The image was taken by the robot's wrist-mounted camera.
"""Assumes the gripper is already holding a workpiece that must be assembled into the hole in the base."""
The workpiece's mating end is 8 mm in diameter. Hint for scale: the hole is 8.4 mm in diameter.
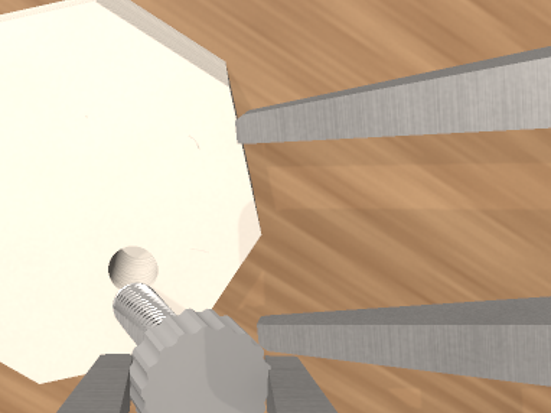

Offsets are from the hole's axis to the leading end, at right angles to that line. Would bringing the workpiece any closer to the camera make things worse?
No

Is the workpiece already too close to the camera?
No
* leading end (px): (134, 303)
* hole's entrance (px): (133, 270)
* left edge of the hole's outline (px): (108, 265)
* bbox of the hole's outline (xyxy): [108, 246, 158, 293]
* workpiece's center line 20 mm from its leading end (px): (170, 346)
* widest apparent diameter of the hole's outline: 50 px
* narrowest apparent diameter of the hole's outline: 47 px
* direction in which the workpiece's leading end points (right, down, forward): [-0.36, -0.26, 0.89]
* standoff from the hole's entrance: 2.5 mm
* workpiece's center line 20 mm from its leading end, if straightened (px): (126, 347)
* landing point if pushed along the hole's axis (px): (135, 299)
